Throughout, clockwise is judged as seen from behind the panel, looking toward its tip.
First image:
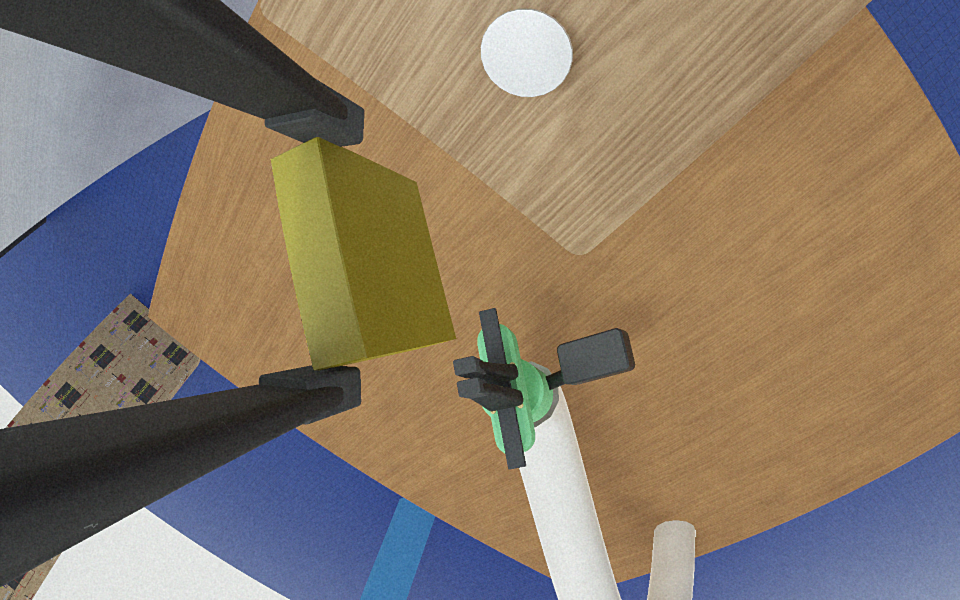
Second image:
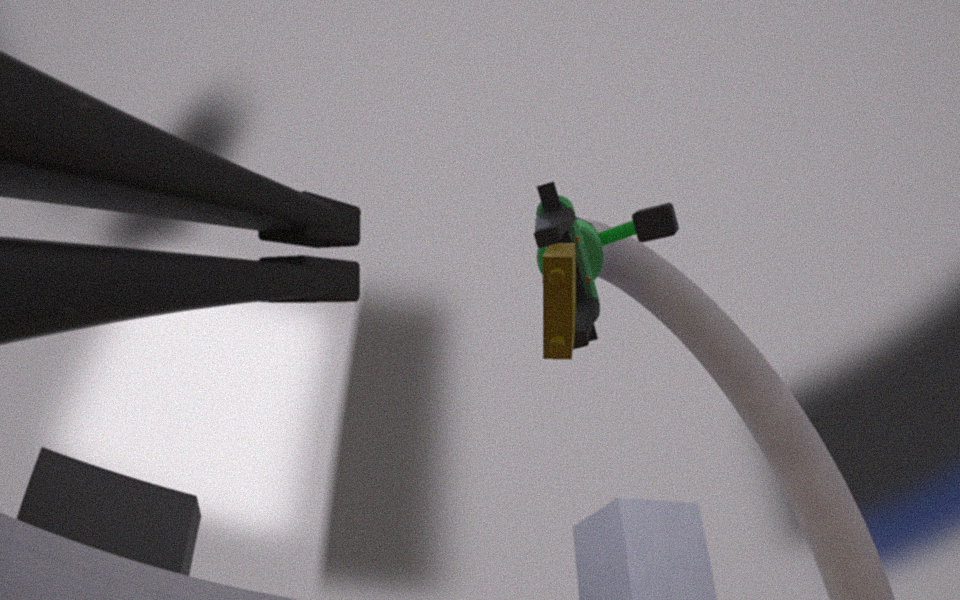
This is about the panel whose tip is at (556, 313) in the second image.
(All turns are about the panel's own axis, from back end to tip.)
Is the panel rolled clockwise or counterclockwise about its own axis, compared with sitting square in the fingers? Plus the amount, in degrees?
Counterclockwise, 15 degrees
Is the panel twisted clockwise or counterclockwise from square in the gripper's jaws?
Counterclockwise
